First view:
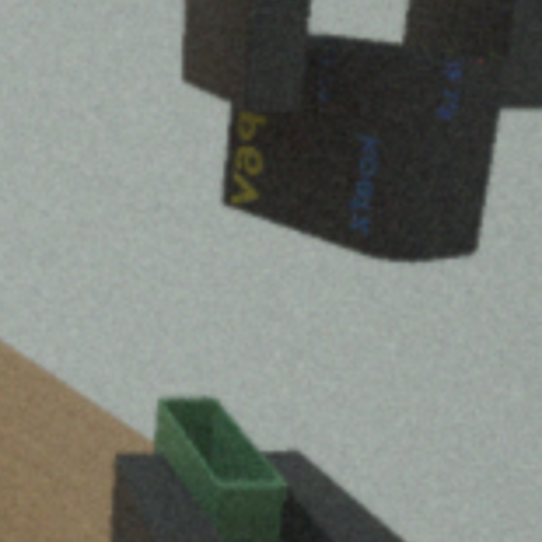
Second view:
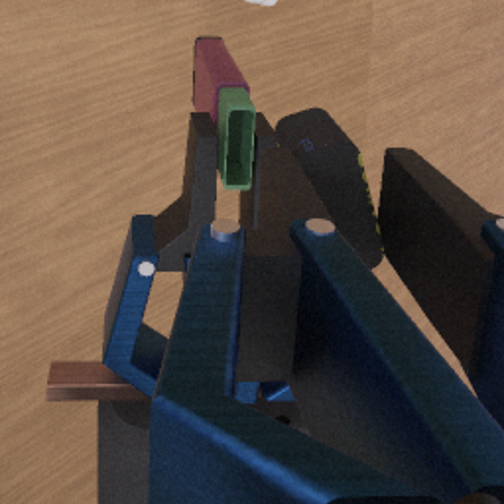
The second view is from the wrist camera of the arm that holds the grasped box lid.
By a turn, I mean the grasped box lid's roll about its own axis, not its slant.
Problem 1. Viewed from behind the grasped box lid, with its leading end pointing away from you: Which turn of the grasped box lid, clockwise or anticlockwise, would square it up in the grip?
Clockwise
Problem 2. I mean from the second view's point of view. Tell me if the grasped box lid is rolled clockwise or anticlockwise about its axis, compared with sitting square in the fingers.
Anticlockwise
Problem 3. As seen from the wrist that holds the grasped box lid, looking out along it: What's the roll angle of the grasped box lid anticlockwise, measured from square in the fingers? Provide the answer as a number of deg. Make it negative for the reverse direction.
19
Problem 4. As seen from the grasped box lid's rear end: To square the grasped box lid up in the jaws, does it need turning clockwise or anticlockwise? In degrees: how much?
Clockwise, 19°
